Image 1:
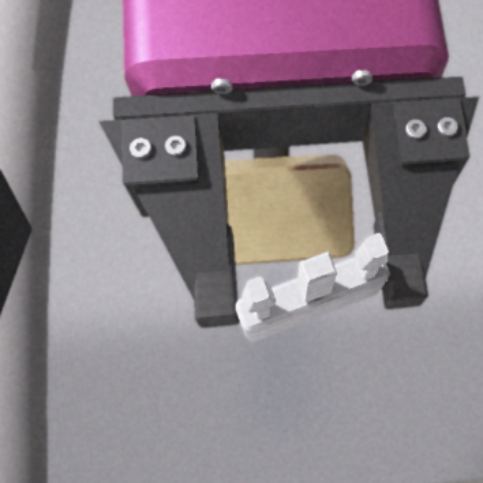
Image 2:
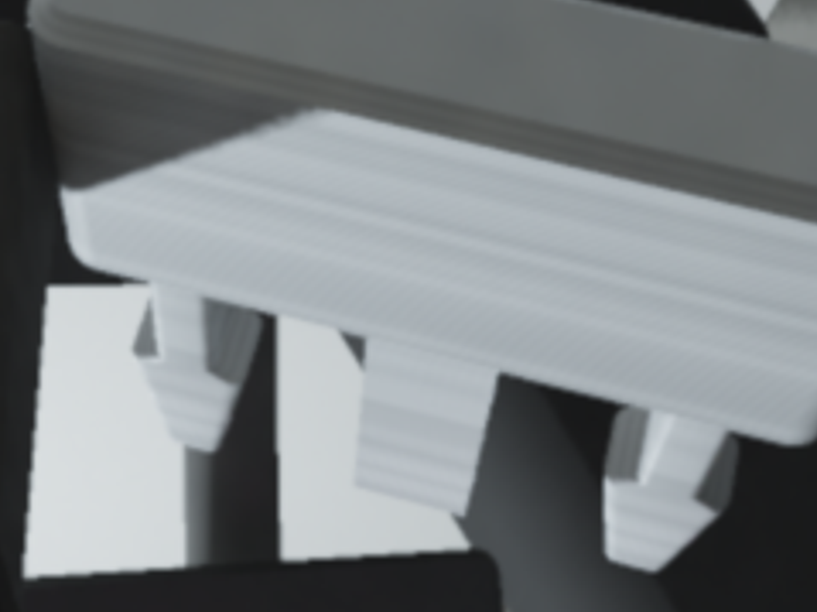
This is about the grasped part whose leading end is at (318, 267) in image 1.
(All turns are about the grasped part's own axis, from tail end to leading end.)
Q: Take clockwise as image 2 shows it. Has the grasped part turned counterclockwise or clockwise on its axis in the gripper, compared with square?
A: clockwise
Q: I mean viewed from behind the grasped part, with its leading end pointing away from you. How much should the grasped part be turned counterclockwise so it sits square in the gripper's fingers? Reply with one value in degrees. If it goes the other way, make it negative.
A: 15
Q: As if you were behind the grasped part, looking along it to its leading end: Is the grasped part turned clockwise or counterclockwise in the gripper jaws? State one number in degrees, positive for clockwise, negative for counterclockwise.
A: 15
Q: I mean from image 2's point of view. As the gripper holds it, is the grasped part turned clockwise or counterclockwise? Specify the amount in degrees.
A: 15° clockwise
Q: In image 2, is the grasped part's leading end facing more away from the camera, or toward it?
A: away
